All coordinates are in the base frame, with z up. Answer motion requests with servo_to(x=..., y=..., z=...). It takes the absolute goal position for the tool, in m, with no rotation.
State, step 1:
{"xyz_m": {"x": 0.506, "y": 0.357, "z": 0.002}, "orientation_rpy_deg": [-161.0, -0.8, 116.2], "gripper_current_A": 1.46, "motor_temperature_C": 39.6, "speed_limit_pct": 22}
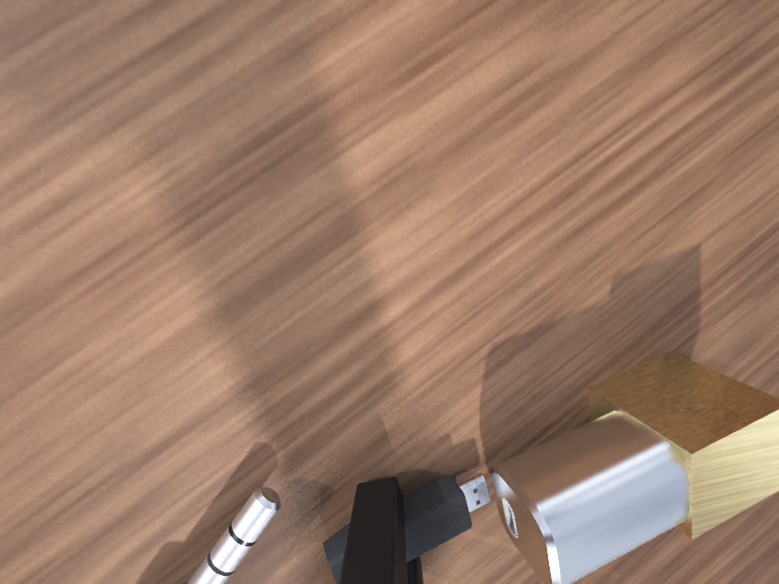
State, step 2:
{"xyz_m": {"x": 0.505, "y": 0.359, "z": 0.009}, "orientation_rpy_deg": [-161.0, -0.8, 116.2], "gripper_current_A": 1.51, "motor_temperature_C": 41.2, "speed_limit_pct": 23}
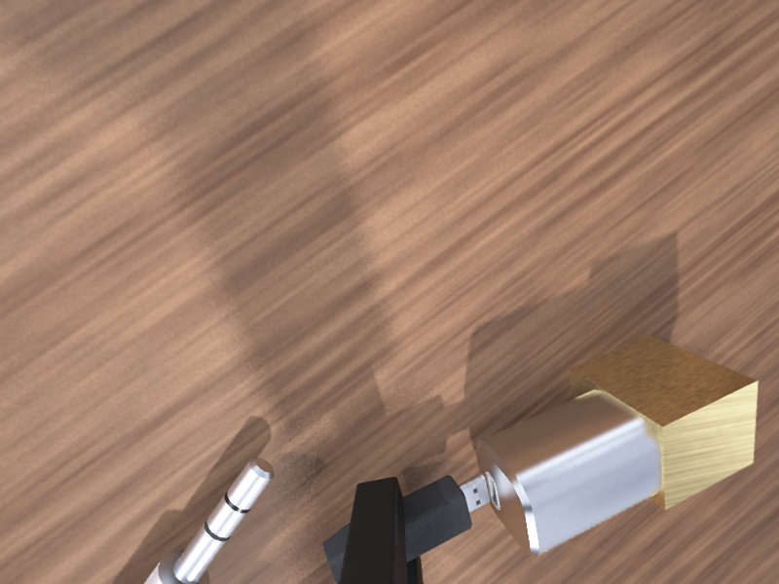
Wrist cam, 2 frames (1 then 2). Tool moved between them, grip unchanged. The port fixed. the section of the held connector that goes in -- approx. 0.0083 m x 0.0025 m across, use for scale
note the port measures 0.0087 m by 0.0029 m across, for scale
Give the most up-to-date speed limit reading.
23%

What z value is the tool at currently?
0.009
